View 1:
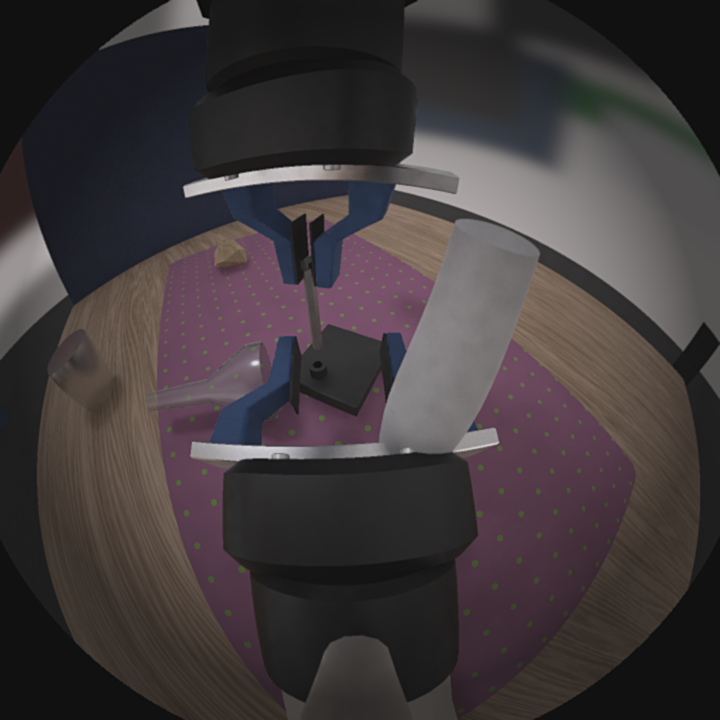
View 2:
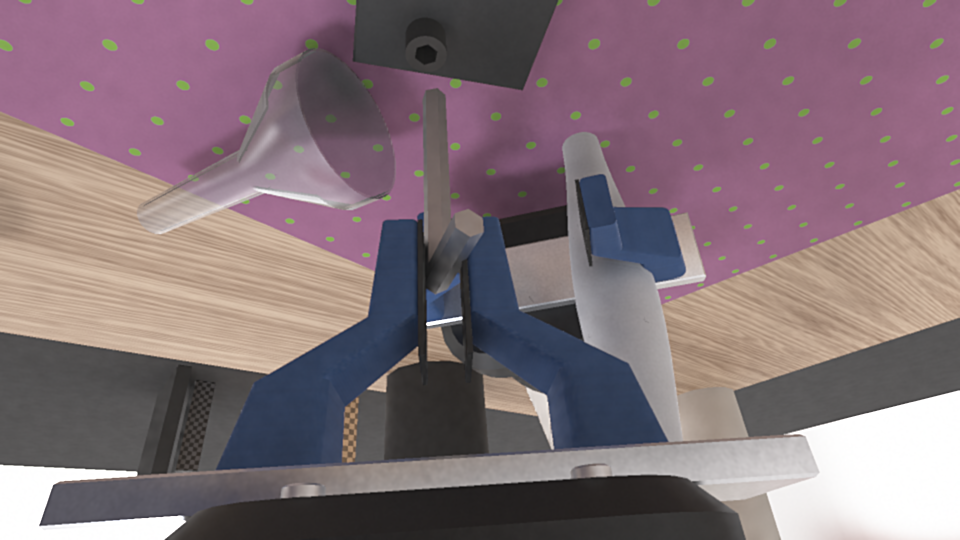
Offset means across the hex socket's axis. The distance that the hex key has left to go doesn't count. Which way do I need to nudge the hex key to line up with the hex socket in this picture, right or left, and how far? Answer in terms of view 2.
Left, 1.7 mm

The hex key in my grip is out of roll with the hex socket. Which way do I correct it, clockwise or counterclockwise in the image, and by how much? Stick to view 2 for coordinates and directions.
Counterclockwise, by 6°.

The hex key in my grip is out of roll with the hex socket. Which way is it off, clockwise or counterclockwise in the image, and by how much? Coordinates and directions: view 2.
Clockwise, by 6°.

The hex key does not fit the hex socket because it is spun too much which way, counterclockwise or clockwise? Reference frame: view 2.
clockwise
